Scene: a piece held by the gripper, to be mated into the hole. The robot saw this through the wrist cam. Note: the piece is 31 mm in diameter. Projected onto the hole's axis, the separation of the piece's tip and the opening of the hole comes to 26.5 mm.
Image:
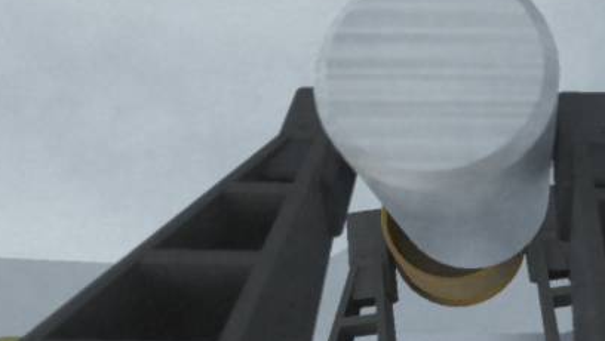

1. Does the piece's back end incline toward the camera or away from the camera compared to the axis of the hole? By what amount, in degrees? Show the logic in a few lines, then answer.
If it were straight, the piece would be seen about 17° from end-on
It's seen about 14° from end-on
Its back end leans 17 - 14 = 3° toward the camera, so its tip points away from the camera
So: 3° toward

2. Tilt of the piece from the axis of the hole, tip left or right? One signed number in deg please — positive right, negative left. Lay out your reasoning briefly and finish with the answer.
Tip at (472, 193)
50 mm back along its center line: (447, 110)
If it were straight, that would be at (457, 94)
The difference has a component of 12.4 px left
At about 6.97 px/mm, that's 12.4 / 6.97 = 1.8 mm
Its back end leans asin(1.8 / 50) = 2° that way, so its tip points right
So: 2

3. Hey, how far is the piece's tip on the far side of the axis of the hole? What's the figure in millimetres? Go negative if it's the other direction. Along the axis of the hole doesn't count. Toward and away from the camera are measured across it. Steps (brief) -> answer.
Tip at (472, 193), hole at (451, 211)
Gap along the axis ≈ 26.5 mm
Pushed straight in, it lands at (477, 225)
Its miss has a component of 19.3 px toward the camera
Scale that way ≈ 4.11 px/mm
Offset = 19.3 / 4.11 = 4.7 mm
So: -4.7
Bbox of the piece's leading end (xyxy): [407, 131, 538, 259]
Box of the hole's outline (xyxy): [386, 149, 517, 277]
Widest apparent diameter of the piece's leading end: 132 px
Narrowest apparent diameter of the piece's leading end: 127 px
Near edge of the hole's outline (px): (465, 275)
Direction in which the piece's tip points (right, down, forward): [0.04, 0.33, 0.94]
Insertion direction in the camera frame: [0.01, 0.38, 0.93]
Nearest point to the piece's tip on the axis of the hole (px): (442, 177)
